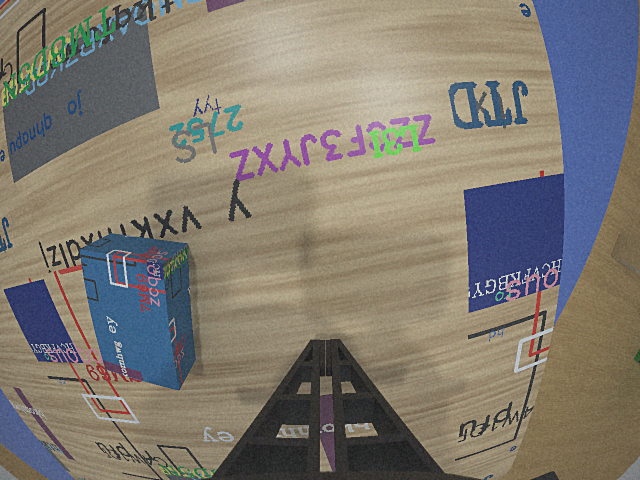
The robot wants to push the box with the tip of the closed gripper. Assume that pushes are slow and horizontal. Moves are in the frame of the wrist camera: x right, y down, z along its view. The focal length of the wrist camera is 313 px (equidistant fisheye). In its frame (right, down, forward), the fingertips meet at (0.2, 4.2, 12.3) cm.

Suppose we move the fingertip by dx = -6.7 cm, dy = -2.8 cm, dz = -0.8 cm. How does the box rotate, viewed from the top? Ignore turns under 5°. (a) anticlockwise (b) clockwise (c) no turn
a

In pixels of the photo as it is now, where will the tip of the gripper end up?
(158, 274)

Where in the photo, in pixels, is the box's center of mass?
(140, 312)

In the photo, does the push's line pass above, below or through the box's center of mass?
Above it
